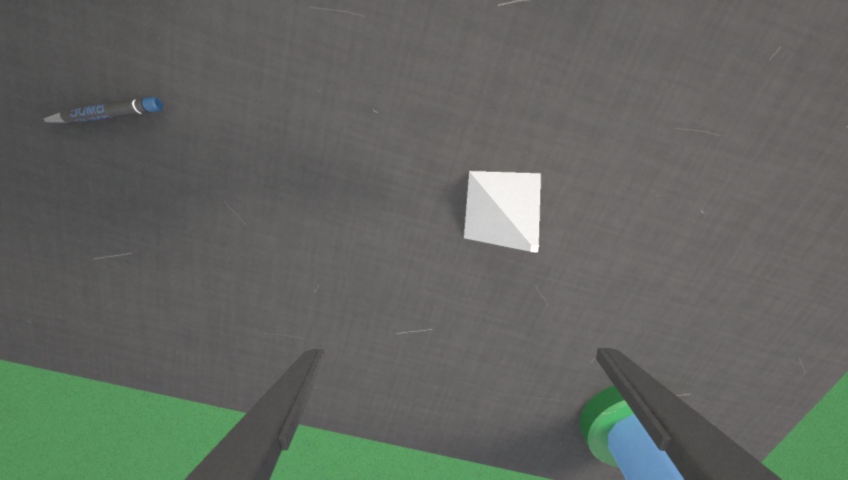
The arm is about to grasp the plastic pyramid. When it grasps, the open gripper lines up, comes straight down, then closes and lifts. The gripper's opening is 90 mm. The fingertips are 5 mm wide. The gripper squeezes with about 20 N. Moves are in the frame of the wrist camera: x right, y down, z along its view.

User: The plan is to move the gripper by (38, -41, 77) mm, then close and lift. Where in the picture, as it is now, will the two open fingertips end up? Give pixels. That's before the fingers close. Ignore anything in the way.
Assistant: (432, 234) and (591, 233)

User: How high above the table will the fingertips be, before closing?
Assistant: 61 mm

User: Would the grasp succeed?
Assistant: Yes

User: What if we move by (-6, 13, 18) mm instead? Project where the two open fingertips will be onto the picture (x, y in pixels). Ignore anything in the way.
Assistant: (324, 372) and (556, 371)

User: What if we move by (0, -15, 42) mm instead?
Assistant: (352, 290) and (548, 288)

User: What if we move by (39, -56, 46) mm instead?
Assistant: (436, 203) and (626, 201)

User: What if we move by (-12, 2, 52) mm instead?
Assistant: (332, 321) and (515, 320)

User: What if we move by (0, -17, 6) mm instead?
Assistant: (330, 298) and (587, 296)

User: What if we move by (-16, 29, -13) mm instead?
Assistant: (260, 464) and (565, 465)

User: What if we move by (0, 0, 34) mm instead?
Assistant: (348, 326) and (555, 325)

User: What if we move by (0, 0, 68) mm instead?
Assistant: (363, 310) and (530, 309)
